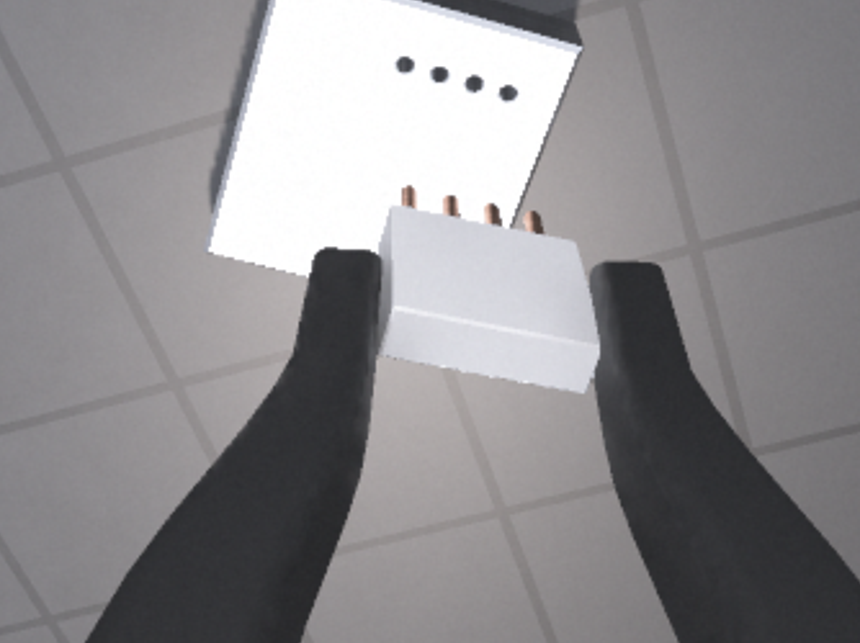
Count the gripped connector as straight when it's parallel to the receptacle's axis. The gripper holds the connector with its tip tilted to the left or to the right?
The tip is tilted to the left.
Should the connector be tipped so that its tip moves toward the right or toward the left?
Its tip should move toward the right.
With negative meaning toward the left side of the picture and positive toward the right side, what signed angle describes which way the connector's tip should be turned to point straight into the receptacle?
+2°
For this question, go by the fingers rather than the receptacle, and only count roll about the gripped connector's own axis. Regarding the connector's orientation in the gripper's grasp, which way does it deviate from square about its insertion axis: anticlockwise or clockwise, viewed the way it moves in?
Clockwise
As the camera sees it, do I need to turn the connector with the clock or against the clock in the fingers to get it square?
against
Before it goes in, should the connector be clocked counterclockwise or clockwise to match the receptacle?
clockwise
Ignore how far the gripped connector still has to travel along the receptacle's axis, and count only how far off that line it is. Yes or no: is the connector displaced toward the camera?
No
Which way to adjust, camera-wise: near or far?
Near.
